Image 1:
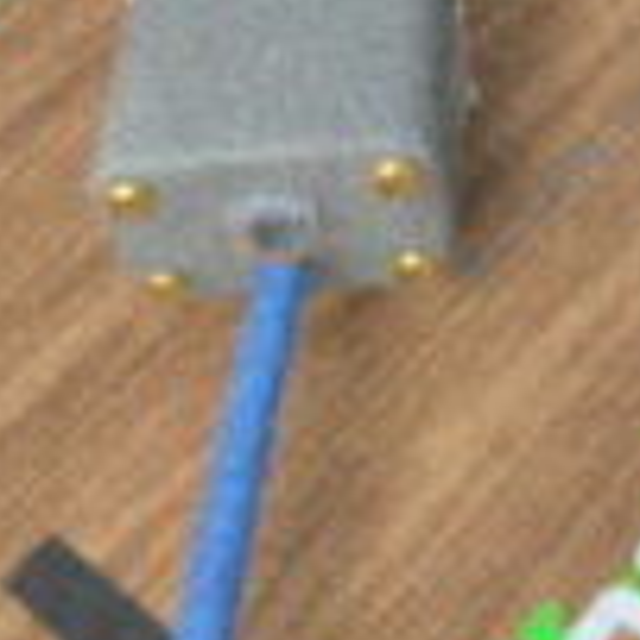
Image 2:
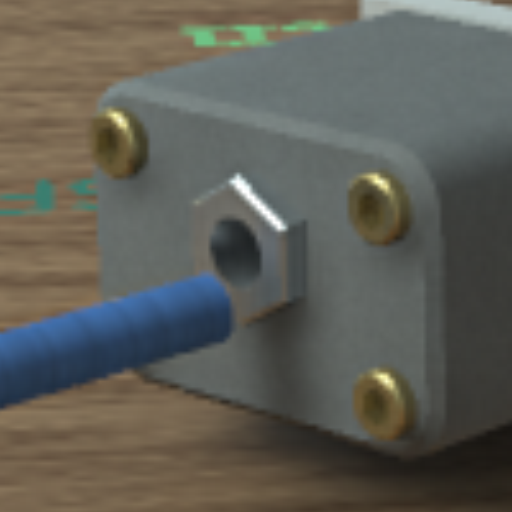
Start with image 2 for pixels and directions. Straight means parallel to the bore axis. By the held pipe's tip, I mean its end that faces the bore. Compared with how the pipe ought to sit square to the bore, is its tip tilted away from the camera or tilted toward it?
Toward it
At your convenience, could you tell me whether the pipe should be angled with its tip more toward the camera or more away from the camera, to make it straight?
Away
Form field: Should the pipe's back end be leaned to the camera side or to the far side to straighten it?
The back end should be leaned 8° to the camera side.
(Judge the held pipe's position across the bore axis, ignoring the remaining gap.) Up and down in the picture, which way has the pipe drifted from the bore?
Down
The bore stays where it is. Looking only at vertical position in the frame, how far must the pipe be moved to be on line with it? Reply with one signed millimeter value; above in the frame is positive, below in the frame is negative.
+4.1 mm
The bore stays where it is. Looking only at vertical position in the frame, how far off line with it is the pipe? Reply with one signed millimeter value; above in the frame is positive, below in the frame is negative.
-4.1 mm
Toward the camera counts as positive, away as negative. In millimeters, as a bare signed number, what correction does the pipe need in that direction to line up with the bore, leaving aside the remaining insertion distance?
1.3
